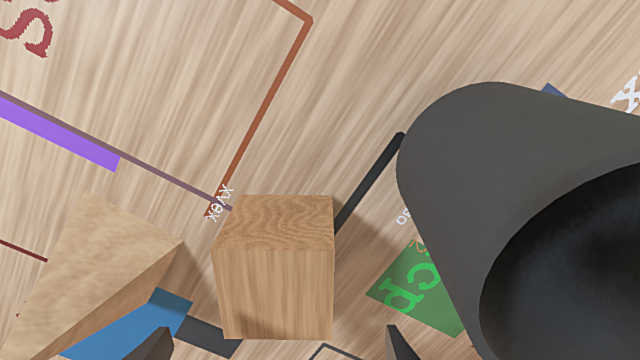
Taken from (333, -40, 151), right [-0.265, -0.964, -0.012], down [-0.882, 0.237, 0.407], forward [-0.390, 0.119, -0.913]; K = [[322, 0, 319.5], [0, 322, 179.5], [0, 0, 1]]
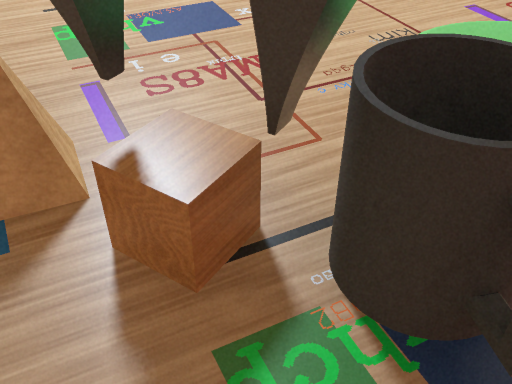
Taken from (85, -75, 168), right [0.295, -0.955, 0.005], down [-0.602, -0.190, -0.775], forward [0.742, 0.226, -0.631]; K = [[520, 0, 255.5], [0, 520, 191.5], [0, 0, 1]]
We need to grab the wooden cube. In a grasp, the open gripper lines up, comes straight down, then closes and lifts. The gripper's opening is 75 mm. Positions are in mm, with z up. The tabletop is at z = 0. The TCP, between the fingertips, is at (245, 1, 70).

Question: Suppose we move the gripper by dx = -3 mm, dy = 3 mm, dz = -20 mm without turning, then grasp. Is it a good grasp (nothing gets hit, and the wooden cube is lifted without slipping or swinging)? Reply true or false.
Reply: false

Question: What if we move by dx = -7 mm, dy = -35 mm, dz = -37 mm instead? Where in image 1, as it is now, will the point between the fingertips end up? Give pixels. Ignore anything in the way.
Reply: (367, 263)
